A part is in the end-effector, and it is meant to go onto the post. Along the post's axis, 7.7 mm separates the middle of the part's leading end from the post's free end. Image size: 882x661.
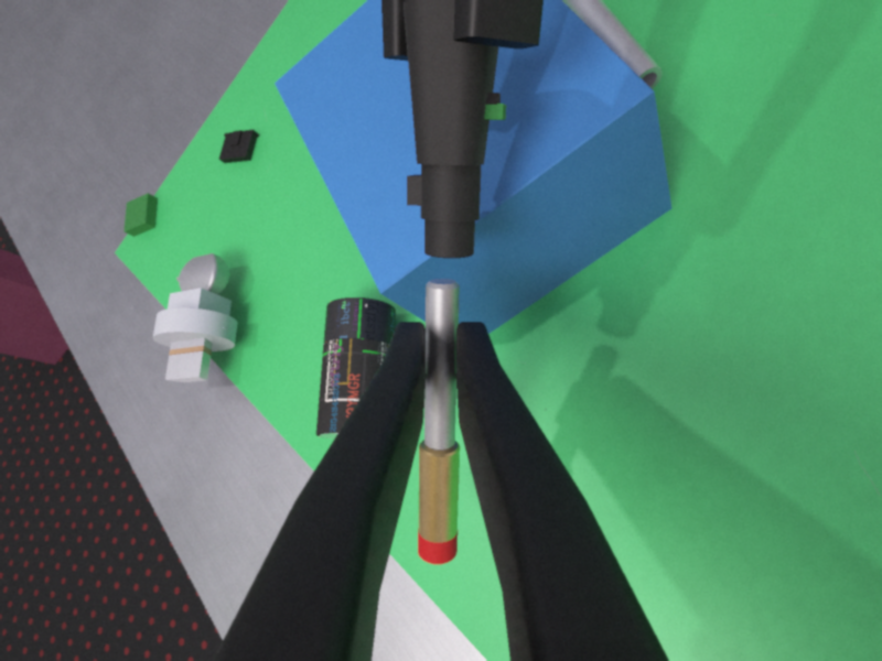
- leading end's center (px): [449, 253]
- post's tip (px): [442, 281]
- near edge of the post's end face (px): [442, 284]
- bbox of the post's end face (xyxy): [430, 278, 455, 284]
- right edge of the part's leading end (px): [473, 254]
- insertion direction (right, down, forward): [-0.02, 0.95, 0.31]
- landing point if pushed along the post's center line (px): [448, 280]

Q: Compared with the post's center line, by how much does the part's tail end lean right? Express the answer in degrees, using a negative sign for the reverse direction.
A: 0.1

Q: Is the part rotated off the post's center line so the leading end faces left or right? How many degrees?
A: left, 0.1°

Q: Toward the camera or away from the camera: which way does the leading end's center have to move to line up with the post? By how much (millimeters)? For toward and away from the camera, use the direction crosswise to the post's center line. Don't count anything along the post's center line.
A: toward, 2.0 mm
